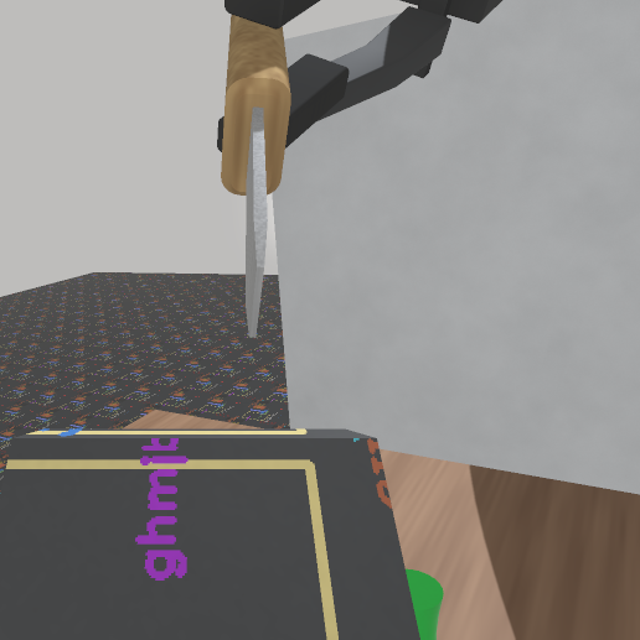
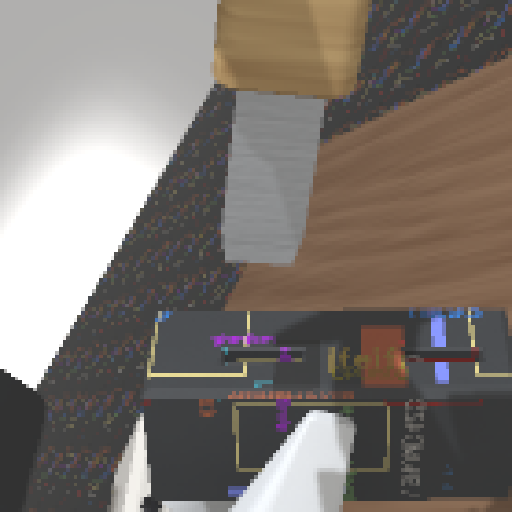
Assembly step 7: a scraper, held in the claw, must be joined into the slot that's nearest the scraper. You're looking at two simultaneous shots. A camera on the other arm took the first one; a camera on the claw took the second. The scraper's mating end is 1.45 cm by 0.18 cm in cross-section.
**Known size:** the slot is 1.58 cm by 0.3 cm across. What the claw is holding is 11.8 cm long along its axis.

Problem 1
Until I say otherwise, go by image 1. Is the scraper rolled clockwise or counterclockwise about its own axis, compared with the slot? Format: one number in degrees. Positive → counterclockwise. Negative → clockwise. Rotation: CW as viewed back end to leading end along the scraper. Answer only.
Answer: +1.0

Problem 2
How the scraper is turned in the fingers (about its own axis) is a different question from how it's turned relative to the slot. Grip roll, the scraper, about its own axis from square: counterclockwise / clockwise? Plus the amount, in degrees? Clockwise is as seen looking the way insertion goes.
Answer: 0.3° clockwise

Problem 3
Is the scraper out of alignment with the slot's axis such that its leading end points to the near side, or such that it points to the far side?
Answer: Near side

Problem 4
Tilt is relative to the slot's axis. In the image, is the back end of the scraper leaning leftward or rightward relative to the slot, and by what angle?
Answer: Rightward, 3.2°

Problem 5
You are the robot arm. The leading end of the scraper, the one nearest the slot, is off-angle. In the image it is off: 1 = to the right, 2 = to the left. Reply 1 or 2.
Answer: 2

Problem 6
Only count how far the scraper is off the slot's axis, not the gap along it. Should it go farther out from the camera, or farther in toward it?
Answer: Farther in toward the camera, 1 mm.

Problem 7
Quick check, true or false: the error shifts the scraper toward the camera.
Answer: False

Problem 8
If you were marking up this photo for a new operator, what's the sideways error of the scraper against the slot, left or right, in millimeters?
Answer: Right, 6 mm

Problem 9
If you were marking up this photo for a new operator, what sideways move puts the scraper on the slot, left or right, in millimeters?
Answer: Left, 6 mm
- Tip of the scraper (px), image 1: [256, 304]
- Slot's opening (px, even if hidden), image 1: [218, 543]
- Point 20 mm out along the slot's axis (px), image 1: [213, 367]
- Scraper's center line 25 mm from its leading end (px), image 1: [255, 197]
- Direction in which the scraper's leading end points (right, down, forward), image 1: [-0.07, 0.64, -0.76]
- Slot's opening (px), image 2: [263, 355]
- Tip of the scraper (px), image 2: [258, 261]
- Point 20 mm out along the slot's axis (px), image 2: [260, 280]
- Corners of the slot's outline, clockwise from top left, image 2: [223, 349], [303, 349], [302, 360], [222, 361]
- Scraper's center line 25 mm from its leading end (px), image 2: [272, 158]
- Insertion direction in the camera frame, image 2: [-0.01, 0.86, 0.51]
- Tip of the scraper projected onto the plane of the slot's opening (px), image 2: [263, 376]
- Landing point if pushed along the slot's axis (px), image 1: [277, 544]

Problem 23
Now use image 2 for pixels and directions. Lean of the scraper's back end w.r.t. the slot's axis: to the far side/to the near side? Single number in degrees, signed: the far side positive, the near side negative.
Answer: -4.4

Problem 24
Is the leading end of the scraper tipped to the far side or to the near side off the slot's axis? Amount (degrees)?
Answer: 4.4° to the far side

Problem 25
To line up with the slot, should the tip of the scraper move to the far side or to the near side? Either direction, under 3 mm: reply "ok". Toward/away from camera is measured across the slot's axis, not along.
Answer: Far side
